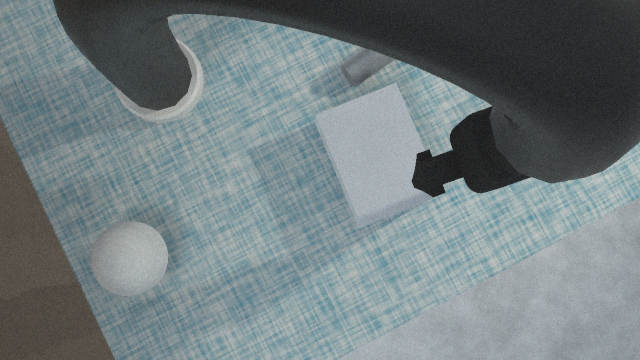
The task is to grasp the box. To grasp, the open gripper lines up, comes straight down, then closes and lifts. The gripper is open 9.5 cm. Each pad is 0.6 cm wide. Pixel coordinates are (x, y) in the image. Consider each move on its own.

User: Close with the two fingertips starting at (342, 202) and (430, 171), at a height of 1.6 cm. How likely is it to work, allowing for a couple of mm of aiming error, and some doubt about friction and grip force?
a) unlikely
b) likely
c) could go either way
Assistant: b

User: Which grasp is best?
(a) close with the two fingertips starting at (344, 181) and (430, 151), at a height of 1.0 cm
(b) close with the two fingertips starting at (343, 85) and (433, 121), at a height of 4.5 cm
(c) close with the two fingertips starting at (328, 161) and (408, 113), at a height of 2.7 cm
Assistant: (c)

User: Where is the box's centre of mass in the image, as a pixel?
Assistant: (376, 157)
